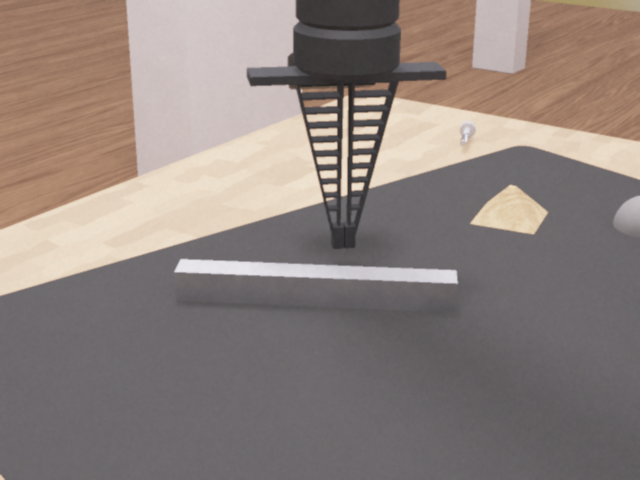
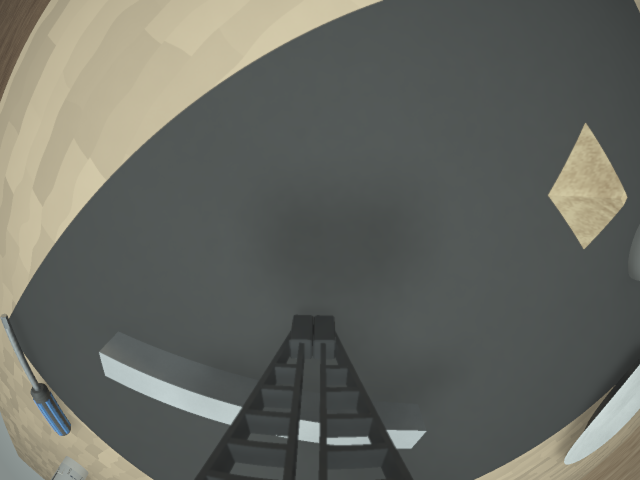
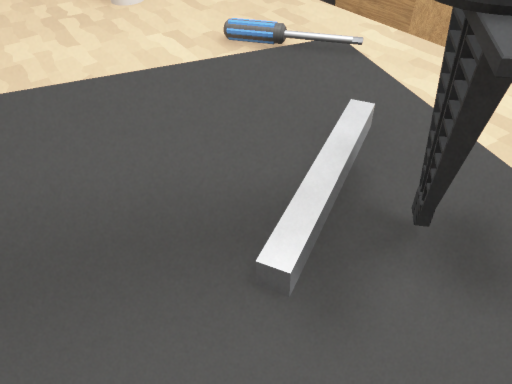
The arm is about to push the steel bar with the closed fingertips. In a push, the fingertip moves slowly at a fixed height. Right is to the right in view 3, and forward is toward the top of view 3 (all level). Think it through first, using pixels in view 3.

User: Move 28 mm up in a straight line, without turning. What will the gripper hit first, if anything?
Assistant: Path of the gripper's tip: (420, 216) to (433, 177)
Height above the table: 11 mm to 39 mm
Nothing is in the way.
Answer: Nothing
